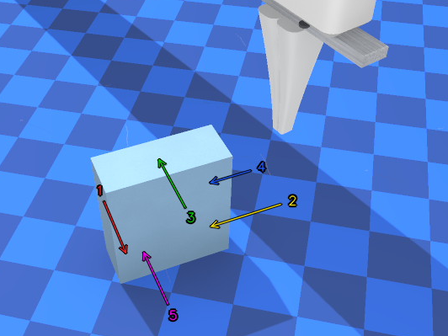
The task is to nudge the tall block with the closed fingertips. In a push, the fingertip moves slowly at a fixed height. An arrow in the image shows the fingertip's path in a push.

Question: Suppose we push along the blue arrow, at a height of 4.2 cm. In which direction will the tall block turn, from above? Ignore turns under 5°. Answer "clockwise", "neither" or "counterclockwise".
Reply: neither
